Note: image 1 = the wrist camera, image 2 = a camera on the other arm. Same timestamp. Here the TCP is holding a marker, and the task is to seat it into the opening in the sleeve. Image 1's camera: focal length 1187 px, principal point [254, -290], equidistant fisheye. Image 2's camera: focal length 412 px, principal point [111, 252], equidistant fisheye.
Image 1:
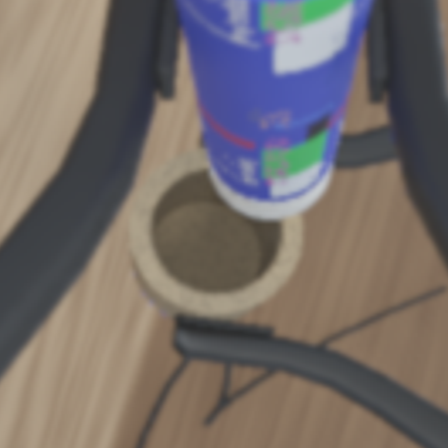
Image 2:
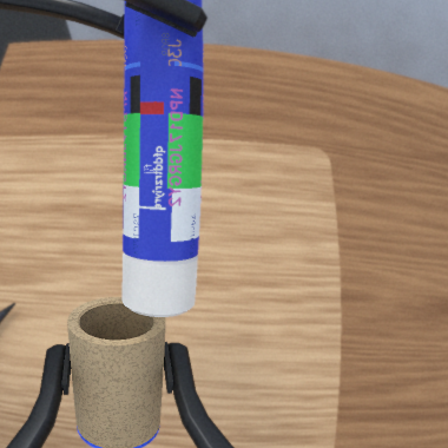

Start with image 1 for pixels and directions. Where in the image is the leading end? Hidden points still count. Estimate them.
[270, 162]
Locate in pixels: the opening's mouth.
[216, 229]
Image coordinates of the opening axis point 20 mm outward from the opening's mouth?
[224, 211]
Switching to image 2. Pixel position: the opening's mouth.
[116, 318]
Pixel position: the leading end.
[158, 304]
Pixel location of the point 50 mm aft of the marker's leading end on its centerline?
[163, 95]
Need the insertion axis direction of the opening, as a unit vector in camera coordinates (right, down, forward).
[0.02, 0.94, 0.35]
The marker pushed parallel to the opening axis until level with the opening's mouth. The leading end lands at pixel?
[157, 330]
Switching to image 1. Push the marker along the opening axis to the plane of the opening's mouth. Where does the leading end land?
[265, 171]
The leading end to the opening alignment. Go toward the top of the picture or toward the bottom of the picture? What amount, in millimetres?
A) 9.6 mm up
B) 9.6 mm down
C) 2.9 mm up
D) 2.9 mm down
B
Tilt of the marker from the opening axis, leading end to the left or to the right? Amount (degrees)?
right, 5°
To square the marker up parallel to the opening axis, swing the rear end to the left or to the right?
right
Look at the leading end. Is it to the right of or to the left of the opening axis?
right
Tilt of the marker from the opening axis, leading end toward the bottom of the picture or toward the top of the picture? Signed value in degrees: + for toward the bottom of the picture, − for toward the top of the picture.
2
